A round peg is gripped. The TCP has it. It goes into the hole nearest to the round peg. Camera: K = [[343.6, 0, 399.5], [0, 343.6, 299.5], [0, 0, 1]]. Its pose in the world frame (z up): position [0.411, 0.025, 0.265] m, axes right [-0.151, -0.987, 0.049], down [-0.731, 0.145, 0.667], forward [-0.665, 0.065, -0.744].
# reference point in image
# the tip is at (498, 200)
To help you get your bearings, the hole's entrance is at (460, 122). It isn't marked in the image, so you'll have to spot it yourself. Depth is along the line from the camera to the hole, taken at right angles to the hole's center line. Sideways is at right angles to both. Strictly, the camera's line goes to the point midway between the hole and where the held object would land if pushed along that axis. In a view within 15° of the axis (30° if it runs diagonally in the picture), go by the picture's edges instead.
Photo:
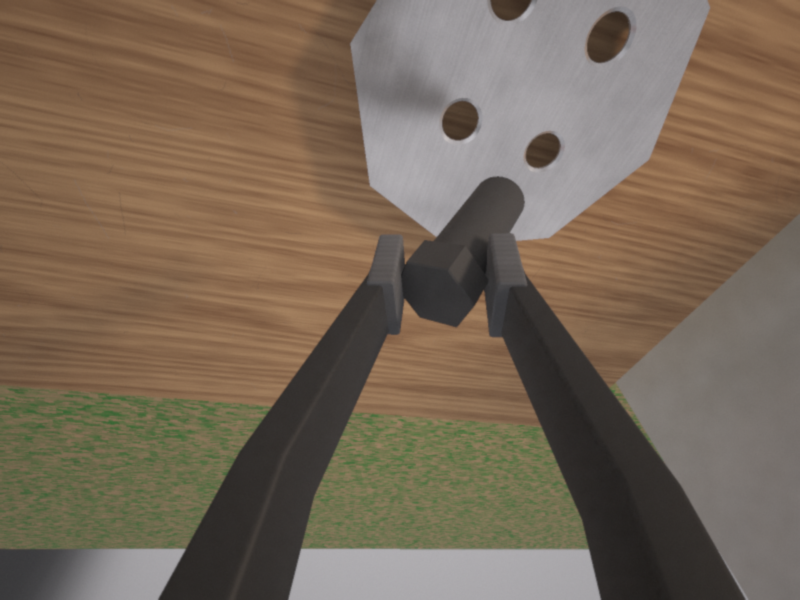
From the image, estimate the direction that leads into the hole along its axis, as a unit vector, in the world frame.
[0.00, 0.00, -1.00]

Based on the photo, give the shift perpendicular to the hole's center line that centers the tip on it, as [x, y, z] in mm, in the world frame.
[8.4, -0.2, 0.0]

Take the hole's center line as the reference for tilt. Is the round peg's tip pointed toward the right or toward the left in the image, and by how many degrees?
Toward the right, 29°

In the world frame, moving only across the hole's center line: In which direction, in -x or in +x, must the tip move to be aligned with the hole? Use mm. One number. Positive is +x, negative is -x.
8.4

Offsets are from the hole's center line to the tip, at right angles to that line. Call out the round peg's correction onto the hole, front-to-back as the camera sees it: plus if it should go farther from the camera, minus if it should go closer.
-7.3 mm

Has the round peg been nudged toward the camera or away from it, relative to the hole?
Away from it

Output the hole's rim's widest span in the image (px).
42 px

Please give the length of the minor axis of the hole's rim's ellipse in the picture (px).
36 px

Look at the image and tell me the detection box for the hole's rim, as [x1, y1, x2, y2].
[442, 101, 479, 141]

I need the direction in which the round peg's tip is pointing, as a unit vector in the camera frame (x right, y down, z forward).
[0.50, -0.65, 0.57]

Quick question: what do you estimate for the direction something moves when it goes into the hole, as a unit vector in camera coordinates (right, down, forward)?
[-0.05, -0.67, 0.74]

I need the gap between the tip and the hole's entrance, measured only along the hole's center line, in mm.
95.2 mm

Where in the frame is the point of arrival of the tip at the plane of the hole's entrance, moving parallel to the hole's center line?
(460, 136)

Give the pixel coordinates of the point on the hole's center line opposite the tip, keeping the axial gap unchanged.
(499, 183)
